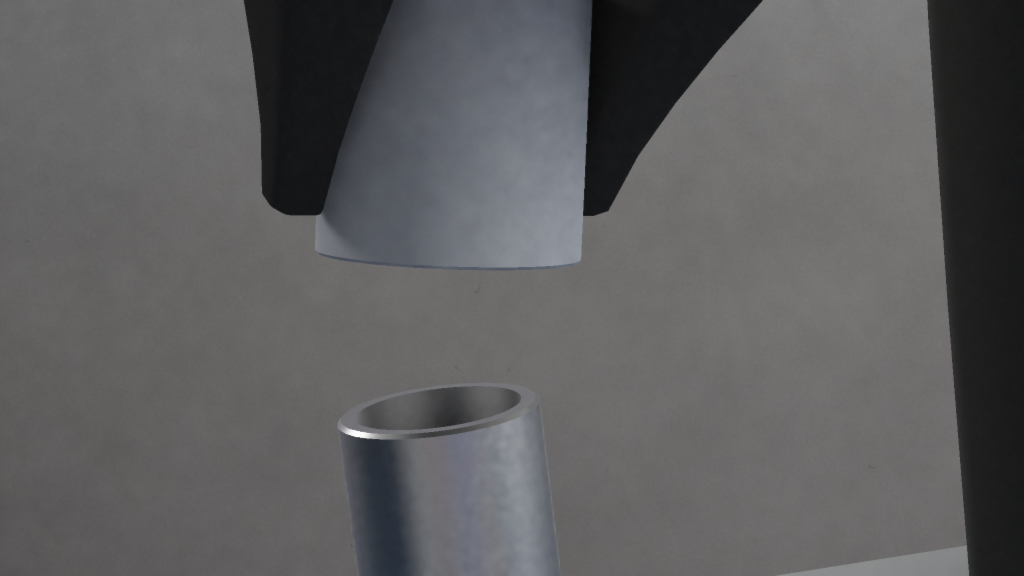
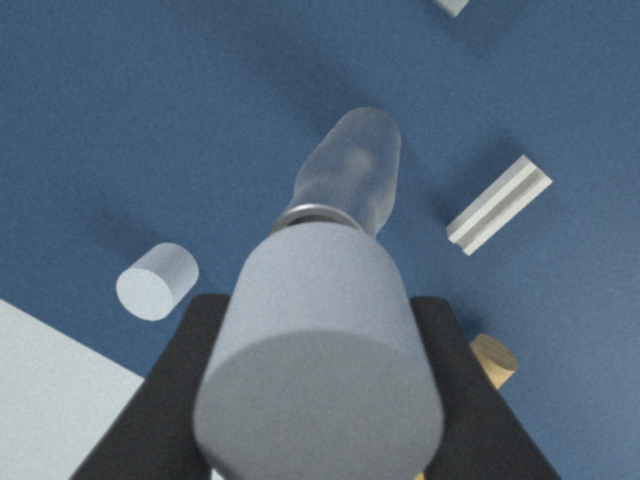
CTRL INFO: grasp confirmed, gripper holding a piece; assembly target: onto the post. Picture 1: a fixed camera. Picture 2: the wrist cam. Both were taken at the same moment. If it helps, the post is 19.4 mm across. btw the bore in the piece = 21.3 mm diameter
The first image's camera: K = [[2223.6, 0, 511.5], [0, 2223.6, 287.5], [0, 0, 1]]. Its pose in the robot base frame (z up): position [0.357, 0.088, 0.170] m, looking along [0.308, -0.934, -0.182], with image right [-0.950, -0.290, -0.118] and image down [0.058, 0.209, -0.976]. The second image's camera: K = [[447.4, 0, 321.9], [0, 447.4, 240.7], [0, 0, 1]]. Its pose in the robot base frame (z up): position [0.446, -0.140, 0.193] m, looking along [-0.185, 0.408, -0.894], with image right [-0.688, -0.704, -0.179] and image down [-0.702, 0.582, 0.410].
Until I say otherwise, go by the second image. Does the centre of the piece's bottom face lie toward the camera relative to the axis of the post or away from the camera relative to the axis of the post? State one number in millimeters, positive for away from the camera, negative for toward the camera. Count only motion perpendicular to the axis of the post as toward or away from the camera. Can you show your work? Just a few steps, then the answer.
The second image: leading end at (320, 297), post at (317, 255)
The first image: leading end at (448, 256), post at (438, 407)
Let g be the gap along the axis, d the offset away from the second image's camera, and s the offset to the right in the second image
s ≈ 2.9 mm
In the second image it looks 5.7 mm out along the axis: 0.48 g + 0.88 d - 0.03 s = 5.7
In the first image it looks 14.0 mm out along the axis: 0.97 g - 0.23 d + 0.03 s = 14.0
Solving: g = 14.1 mm, d = -1.1 mm
Final answer: -1.1

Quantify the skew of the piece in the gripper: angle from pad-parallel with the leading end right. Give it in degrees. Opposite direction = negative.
0

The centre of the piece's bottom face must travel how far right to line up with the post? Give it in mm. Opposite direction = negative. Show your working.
Leading end at (320, 297), post at (317, 255)
Gap along the axis ≈ 14.0 mm
Pushed straight on, it lands at (334, 256)
Its miss has a component of 15.8 px right
Scale that way ≈ 5.52 px/mm
Offset = 15.8 / 5.52 = 2.9 mm
Final answer: -2.9

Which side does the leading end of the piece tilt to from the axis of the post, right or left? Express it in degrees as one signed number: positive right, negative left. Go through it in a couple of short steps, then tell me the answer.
Leading end at (320, 297)
20 mm back along its center line: (318, 392)
If it were straight, that would be at (287, 389)
The difference has a component of 30.2 px right
At about 8.9 px/mm, that's 30.2 / 8.9 = 3.4 mm
Its rear end leans asin(3.4 / 20) = 10° that way, so its leading end points left
Final answer: -10
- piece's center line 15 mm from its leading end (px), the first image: (454, 97)
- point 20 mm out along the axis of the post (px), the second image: (291, 317)
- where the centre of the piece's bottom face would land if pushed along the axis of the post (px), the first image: (466, 400)
